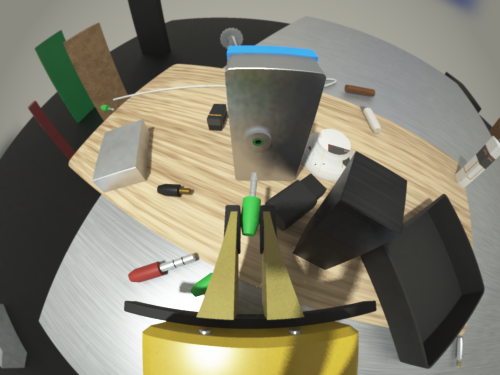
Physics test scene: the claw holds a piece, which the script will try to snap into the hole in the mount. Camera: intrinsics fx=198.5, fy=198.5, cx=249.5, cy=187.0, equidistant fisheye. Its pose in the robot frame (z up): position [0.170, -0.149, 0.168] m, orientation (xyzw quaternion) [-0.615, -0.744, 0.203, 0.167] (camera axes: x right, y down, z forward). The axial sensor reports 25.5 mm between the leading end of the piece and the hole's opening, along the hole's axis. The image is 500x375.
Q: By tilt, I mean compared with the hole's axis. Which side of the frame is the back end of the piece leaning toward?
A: Left
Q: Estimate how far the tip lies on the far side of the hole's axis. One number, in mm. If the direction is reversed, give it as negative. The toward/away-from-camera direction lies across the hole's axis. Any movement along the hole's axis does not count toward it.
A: 1.3
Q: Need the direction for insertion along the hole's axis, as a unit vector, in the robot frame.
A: [-0.98, -0.19, 0.00]
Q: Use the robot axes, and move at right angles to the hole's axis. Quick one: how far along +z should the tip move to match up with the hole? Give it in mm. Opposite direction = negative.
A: 1.4
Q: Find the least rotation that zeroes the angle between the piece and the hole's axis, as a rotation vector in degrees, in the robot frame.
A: [1, -3, 5]
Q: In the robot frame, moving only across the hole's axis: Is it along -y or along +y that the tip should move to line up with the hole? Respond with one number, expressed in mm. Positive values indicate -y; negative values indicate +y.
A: -2.8
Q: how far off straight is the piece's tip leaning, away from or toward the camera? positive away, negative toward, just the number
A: -3°
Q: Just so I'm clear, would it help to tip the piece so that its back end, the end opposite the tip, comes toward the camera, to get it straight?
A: Yes
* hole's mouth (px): (258, 142)
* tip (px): (254, 173)
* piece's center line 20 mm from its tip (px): (251, 203)
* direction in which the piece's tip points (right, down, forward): [0.09, -0.88, 0.46]
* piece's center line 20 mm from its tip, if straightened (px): (255, 202)
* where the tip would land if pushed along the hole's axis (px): (254, 143)
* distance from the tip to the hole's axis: 3.2 mm
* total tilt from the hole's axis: 6 deg
